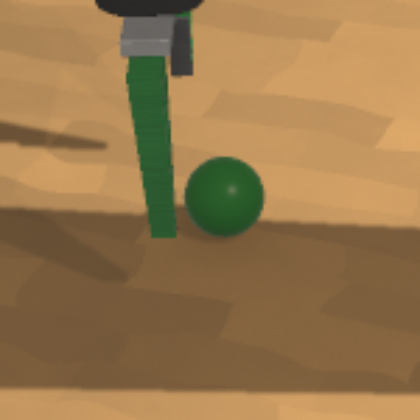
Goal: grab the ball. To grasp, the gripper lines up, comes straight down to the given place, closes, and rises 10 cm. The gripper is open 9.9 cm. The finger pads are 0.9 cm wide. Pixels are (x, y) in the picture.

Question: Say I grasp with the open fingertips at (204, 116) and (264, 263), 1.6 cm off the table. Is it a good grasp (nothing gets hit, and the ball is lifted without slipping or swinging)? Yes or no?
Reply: Yes
